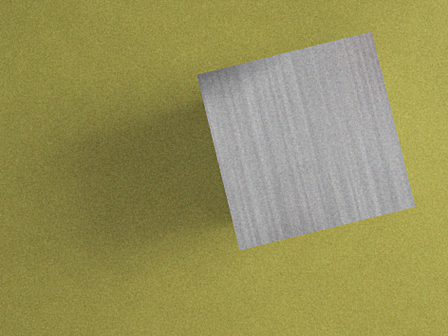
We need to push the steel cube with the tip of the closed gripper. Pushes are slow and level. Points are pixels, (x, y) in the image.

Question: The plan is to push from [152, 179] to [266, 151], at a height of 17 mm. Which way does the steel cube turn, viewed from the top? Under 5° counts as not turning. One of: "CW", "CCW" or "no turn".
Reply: no turn
